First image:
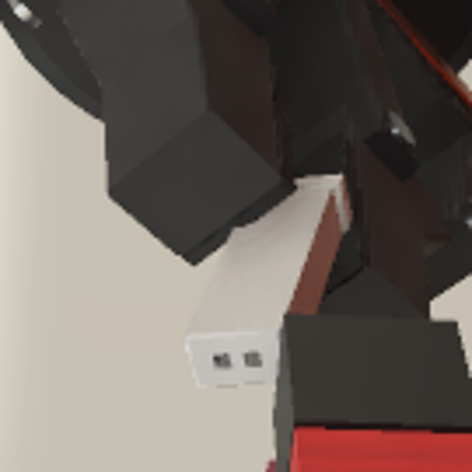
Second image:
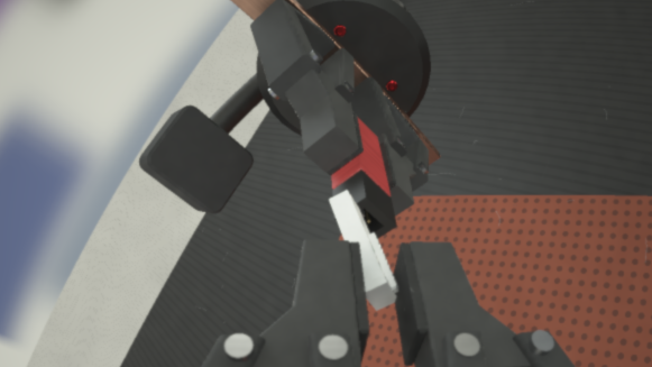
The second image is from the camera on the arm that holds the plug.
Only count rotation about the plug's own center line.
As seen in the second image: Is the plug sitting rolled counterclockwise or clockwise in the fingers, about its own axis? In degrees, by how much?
27.9° counterclockwise

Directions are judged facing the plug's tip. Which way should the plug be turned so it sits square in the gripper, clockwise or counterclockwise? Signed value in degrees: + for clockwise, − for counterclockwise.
-27.9

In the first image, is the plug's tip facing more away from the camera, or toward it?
toward
